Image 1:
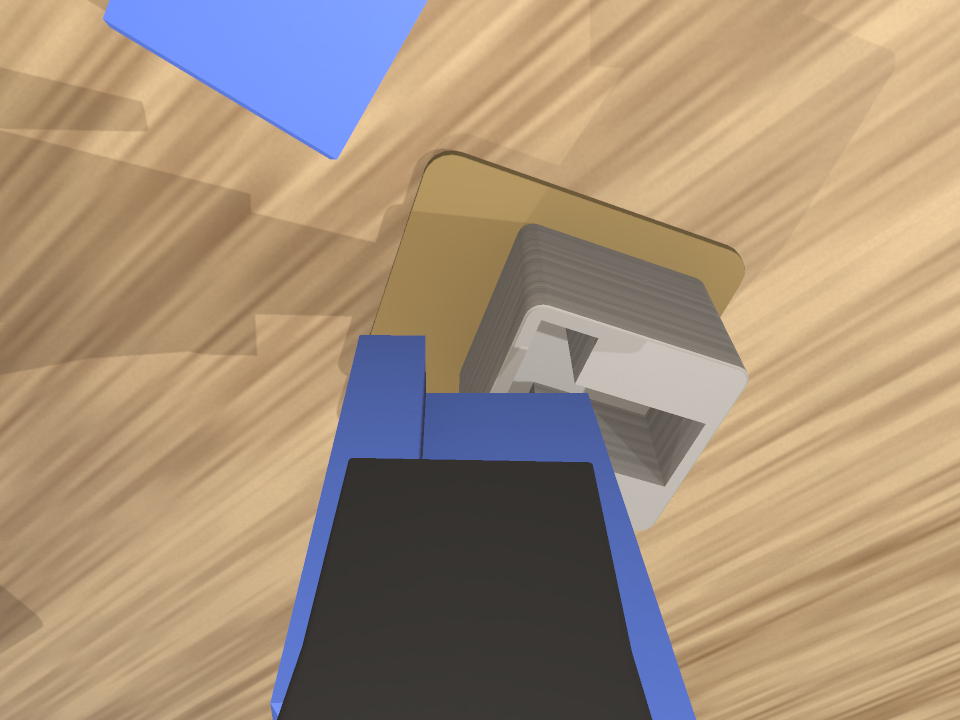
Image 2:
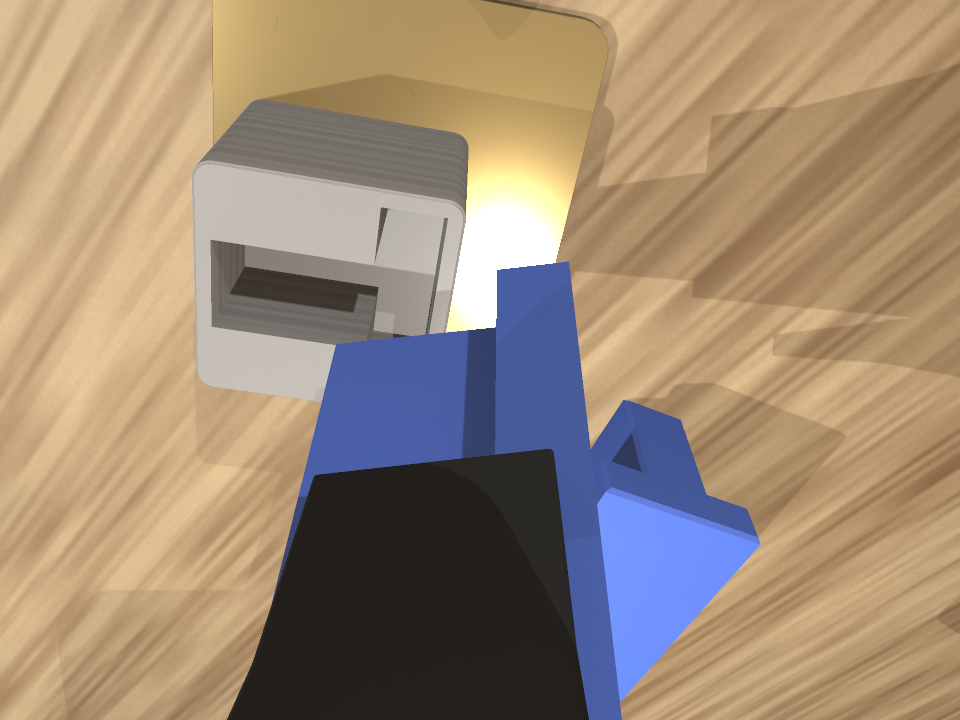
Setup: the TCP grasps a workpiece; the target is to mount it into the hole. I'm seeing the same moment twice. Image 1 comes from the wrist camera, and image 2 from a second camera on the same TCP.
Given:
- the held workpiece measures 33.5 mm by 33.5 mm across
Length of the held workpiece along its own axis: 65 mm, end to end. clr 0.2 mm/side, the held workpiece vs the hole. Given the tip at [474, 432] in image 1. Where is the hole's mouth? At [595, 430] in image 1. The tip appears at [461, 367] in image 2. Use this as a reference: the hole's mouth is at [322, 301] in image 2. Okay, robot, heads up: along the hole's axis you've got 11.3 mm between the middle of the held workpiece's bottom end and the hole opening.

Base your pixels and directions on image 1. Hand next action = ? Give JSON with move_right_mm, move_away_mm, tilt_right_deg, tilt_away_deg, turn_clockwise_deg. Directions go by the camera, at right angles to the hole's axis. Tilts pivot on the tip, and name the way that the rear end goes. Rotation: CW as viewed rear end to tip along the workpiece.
{"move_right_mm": 19.5, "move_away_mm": 10.5, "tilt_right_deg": -3, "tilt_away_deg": 7, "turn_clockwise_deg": 19}
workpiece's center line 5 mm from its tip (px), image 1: [475, 450]
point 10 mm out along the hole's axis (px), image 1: [603, 468]
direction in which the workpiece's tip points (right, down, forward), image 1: [-0.03, -0.44, 0.90]
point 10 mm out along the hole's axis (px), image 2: [311, 335]
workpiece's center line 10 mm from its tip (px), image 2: [459, 415]
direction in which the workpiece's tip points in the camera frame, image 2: [0.03, -0.65, 0.76]
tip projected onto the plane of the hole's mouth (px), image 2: [463, 327]
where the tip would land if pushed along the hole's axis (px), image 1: [475, 390]
